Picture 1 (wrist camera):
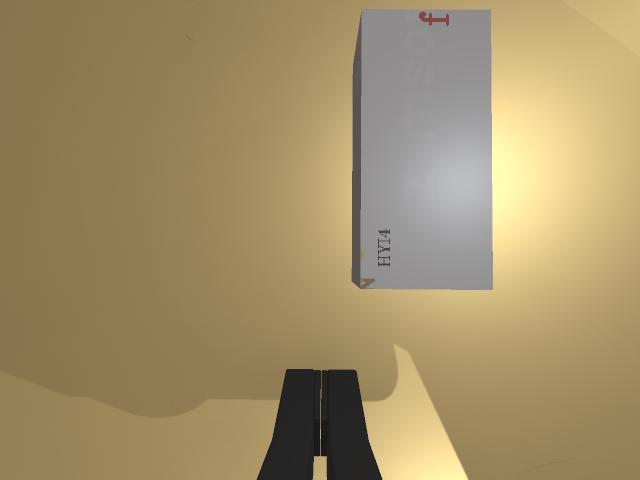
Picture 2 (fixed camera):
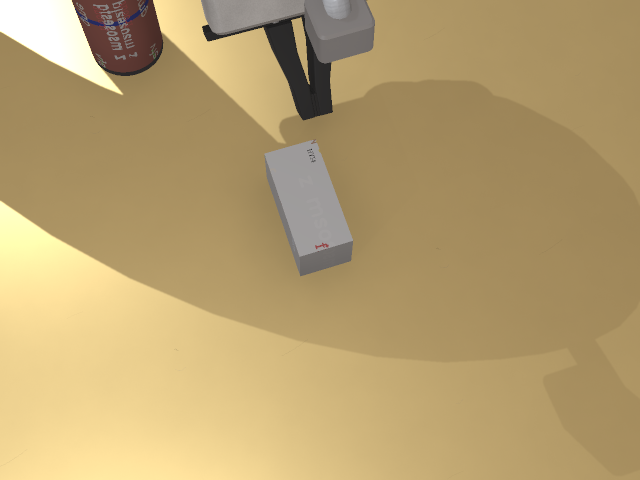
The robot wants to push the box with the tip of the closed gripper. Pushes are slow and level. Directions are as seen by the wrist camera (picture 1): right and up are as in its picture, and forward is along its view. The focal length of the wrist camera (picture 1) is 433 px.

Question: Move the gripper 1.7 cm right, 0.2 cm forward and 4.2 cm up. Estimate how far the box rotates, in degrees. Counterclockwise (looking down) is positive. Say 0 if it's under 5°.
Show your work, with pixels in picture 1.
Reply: The push goes from (321, 389) to (372, 259).
In picture 1, it goes mostly up.
The center of mass is at (412, 161). Projected to the push's height, it's at (408, 166).
The push's line passes through the center of mass.
Pushing up, through the center of mass, slides it with almost no turn.
Answer: 0

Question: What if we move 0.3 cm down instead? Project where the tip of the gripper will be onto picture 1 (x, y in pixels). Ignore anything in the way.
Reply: (322, 397)

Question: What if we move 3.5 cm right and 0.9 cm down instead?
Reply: (428, 417)

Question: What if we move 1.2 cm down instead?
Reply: (321, 426)
